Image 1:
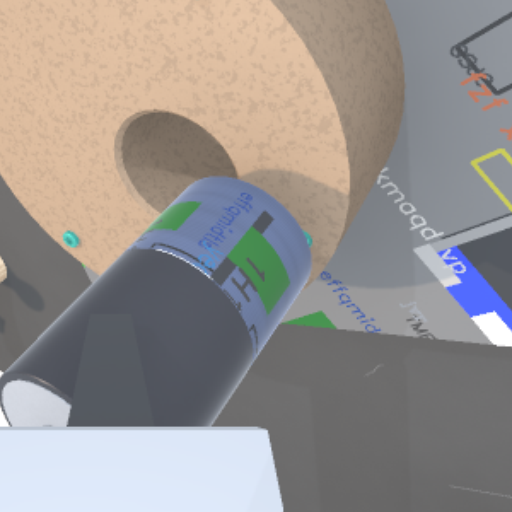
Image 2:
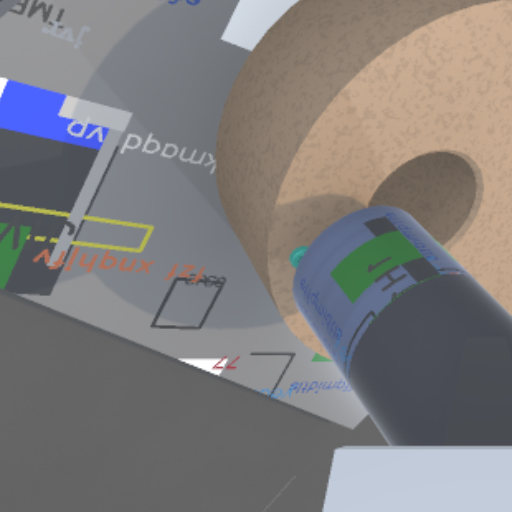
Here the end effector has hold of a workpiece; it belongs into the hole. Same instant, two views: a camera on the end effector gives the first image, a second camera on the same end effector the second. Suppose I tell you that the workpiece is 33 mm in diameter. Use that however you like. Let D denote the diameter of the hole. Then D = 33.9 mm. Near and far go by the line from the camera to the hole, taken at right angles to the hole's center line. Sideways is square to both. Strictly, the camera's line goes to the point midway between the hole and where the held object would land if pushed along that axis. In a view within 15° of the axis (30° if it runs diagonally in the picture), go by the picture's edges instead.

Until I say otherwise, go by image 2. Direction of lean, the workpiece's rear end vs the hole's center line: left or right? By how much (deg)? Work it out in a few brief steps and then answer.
Leading end at [360, 265]
30 mm back along its center line: [430, 350]
If it were straight, that would be at [425, 353]
The difference has a component of 5.7 px right
At about 5.1 px/mm, that's 5.7 / 5.1 = 1.1 mm
Its rear end leans asin(1.1 / 30) = 2° that way, so its leading end points left
=> Right, 2°
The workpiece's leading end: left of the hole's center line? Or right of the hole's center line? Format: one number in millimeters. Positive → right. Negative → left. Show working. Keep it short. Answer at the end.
Leading end at [360, 265], hole at [425, 211]
Gap along the axis ≈ 9.2 mm
Pushed straight in, it lands at [343, 243]
Its miss has a component of 82.9 px left
Scale that way ≈ 4.06 px/mm
Offset = 82.9 / 4.06 = 20.4 mm
=> -20.4
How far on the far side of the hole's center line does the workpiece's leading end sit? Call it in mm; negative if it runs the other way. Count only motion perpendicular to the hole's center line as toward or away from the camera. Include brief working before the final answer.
Image 2: leading end at [360, 265], hole at [425, 211]
Image 1: leading end at [241, 238], hole at [174, 175]
Let g be the gap along the axis, d the offset away from image 2's camera, and s the offset to the right in image 2
s ≈ -20.4 mm
In image 2 it looks -1.3 mm out along the axis: 0.74 g + 0.67 d + 0.06 s = -1.3
In image 1 it looks -0.1 mm out along the axis: 0.73 g - 0.41 d + 0.54 s = -0.1
Solving: g = 9.2 mm, d = -10.3 mm
=> -10.3
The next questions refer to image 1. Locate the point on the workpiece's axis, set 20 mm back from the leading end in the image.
[195, 294]
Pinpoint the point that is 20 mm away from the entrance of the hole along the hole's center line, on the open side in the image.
[130, 221]
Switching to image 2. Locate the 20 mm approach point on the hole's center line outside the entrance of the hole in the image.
[467, 256]
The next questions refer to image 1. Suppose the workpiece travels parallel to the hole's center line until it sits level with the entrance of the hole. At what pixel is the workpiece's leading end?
[259, 214]
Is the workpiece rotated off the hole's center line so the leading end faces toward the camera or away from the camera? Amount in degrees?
Toward, 1°
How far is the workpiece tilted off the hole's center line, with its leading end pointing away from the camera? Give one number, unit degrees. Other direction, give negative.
-1
